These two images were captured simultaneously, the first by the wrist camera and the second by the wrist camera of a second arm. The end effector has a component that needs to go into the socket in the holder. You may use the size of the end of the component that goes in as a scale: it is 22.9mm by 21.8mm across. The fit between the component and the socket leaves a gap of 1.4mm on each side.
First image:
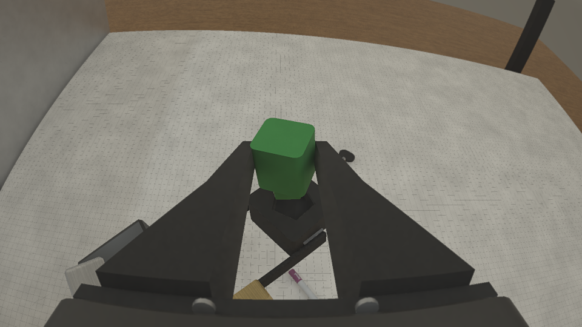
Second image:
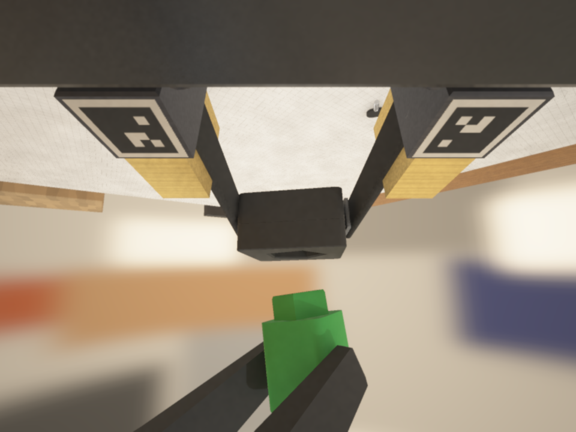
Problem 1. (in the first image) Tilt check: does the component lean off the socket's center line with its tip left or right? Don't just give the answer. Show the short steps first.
Tip at (288, 187)
30 mm back along its center line: (284, 150)
If it were straight, that would be at (289, 154)
The difference has a component of 4.7 px left
At about 1.9 px/mm, that's 4.7 / 1.9 = 2.5 mm
Its back end leans asin(2.5 / 30) = 5° that way, so its tip points right
Answer: right
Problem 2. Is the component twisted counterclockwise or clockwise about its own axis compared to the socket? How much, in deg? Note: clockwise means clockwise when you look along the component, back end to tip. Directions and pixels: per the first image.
25° counterclockwise
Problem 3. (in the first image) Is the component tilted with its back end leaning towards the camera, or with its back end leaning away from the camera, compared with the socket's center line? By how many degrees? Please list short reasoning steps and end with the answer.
Tip at (288, 187)
30 mm back along its center line: (284, 150)
If it were straight, that would be at (289, 154)
The difference has a component of 3.7 px away from the camera
At about 1.45 px/mm, that's 3.7 / 1.45 = 2.6 mm
Its back end leans asin(2.6 / 30) = 5° that way, so its tip points towards the camera
Answer: 5° away
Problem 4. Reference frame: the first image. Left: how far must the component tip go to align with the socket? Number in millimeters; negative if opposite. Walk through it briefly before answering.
Tip at (288, 187), socket at (292, 200)
Gap along the axis ≈ 16.3 mm
Pushed straight in, it lands at (288, 201)
Its miss has a component of 4.2 px left
Scale that way ≈ 1.57 px/mm
Offset = 4.2 / 1.57 = 2.7 mm
Answer: -2.7
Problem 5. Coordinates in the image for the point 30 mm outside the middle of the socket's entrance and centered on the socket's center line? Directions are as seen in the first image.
(293, 172)
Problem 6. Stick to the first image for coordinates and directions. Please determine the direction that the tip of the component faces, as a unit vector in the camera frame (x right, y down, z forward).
[0.07, 0.69, 0.72]
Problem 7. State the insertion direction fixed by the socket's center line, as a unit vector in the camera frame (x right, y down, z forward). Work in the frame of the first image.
[-0.01, 0.62, 0.78]
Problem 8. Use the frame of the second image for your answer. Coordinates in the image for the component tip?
(299, 292)
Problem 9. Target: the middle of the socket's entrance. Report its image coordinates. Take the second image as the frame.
(295, 255)
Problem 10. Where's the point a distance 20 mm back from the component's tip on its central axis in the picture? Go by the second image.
(306, 343)
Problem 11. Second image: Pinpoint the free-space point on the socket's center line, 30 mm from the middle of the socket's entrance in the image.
(297, 325)
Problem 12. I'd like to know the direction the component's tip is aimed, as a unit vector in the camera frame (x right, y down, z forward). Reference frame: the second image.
[-0.14, -0.95, 0.28]
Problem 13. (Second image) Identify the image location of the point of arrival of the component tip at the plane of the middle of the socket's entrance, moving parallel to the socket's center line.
(298, 254)
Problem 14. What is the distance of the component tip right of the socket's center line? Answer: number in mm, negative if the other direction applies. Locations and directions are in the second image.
+1.2
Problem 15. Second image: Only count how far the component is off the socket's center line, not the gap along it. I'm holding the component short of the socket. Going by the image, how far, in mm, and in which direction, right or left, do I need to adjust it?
1.2 mm, left
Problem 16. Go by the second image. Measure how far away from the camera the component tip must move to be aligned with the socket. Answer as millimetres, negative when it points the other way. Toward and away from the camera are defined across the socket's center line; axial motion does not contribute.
+2.4
